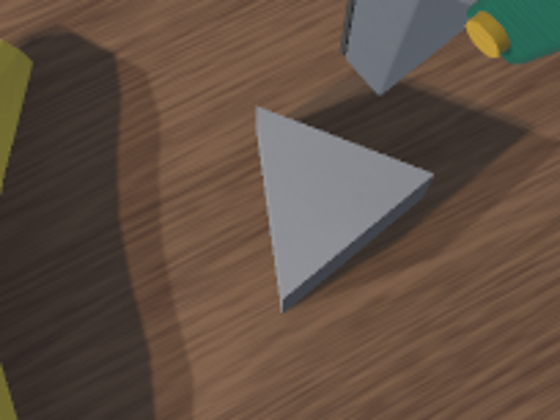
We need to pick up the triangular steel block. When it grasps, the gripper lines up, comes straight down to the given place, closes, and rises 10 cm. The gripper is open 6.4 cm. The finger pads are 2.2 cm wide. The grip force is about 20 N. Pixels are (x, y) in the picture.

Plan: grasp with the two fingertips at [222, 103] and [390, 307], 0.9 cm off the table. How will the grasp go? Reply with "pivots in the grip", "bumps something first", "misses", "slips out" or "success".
success
